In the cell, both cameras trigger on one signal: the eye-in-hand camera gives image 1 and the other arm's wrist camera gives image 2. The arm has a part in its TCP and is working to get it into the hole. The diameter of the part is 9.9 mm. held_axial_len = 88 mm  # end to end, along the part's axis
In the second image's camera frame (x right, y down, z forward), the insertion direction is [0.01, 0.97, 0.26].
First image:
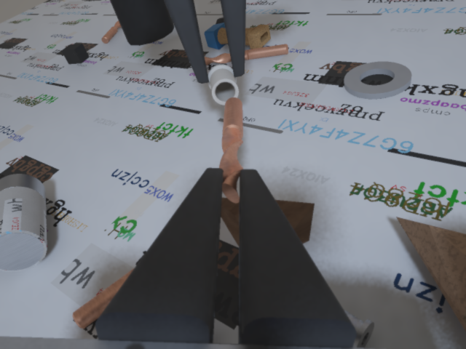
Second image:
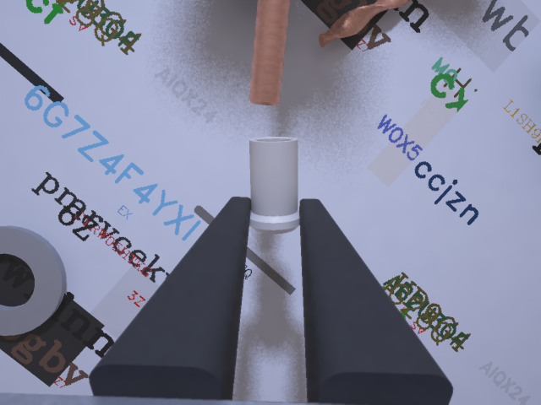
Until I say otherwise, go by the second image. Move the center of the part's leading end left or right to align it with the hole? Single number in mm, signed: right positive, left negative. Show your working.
Leading end at (263, 104), hole at (273, 139)
Gap along the axis ≈ 10.7 mm
Pushed straight in, it lands at (264, 137)
Its miss has a component of 9.0 px left
Scale that way ≈ 3.08 px/mm
Offset = 9.0 / 3.08 = 2.9 mm
Answer: 2.9
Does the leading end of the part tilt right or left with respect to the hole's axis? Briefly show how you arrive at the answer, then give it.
Leading end at (263, 104)
20 mm back along its center line: (270, 38)
If it were straight, that would be at (262, 38)
The difference has a component of 7.5 px right
At about 3.22 px/mm, that's 7.5 / 3.22 = 2.3 mm
Its tail end leans asin(2.3 / 20) = 7° that way, so its leading end points left
Answer: left
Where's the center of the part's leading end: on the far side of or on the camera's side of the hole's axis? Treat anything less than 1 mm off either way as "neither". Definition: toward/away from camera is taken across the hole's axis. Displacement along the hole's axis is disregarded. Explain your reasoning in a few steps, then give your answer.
The second image: leading end at (263, 104), hole at (273, 139)
The first image: leading end at (233, 105), hole at (225, 92)
Let g be the gap along the axis, d the offset away from the second image's camera, and s the offset to the right in the second image
s ≈ -2.9 mm
In the second image it looks 11.2 mm out along the axis: 0.99 g + 0.12 d = 11.2
In the first image it looks 8.0 mm out along the axis: 0.32 g + 0.95 d - 0.05 s = 8.0
Solving: g = 10.7 mm, d = 4.6 mm
Answer: far side
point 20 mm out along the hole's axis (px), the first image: (228, 103)
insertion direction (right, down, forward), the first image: [-0.10, -0.50, 0.86]
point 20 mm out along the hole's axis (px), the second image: (272, 73)
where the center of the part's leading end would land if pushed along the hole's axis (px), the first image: (231, 98)
